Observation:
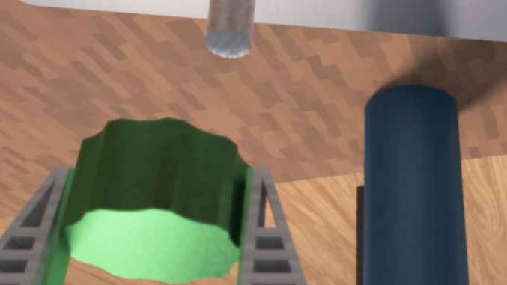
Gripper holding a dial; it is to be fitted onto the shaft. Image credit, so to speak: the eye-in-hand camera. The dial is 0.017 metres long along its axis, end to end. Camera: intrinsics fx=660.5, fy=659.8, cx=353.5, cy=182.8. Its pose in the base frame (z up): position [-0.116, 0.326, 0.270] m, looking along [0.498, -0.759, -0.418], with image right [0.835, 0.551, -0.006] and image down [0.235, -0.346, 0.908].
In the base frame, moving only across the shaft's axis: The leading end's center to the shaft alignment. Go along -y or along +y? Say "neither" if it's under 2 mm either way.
+y

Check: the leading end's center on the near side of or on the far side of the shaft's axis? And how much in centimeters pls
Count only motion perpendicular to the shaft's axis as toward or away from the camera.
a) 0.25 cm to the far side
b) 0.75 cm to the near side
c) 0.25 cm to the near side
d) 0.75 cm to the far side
d

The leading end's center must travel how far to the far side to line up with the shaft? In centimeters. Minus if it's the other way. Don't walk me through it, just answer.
-0.75

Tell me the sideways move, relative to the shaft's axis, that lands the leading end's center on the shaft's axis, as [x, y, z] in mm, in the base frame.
[5.2, 9.5, 0.0]

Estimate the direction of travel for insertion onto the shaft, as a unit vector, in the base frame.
[0.00, 0.00, -1.00]

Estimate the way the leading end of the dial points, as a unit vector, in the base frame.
[0.05, -0.08, -1.00]

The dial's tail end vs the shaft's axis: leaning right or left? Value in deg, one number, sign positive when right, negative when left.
-1

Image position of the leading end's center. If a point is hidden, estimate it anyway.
(168, 163)

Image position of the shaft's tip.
(228, 44)

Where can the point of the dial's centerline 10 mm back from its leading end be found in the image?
(160, 213)

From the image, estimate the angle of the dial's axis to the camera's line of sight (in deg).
60

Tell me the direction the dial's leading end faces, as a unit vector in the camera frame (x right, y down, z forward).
[0.00, -0.87, 0.50]

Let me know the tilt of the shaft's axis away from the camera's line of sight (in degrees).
54

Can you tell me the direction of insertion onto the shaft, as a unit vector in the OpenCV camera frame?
[0.01, -0.91, 0.42]

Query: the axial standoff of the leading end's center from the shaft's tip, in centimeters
2.21

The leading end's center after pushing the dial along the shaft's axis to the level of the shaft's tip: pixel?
(183, 60)

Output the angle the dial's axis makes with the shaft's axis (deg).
5
